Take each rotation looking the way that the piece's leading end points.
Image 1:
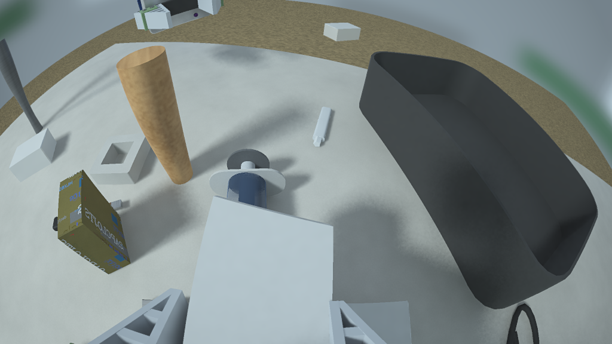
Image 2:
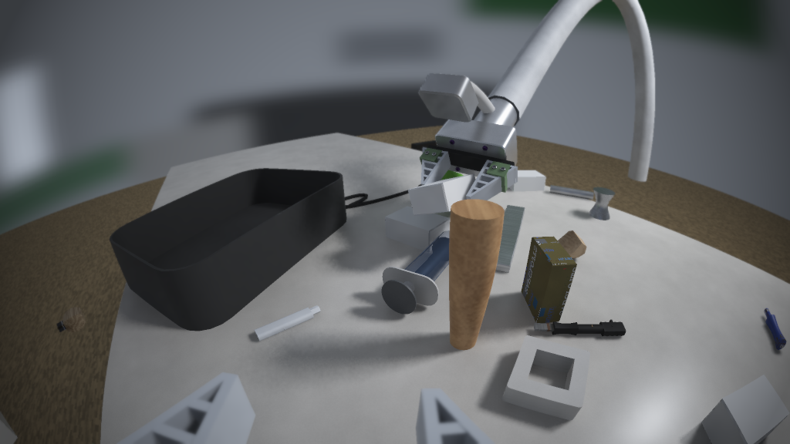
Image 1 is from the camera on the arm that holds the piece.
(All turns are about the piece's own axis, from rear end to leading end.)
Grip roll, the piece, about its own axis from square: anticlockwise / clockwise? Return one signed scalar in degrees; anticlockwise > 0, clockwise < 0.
-22.5
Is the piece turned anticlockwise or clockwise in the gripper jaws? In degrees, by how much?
clockwise, 22.5°
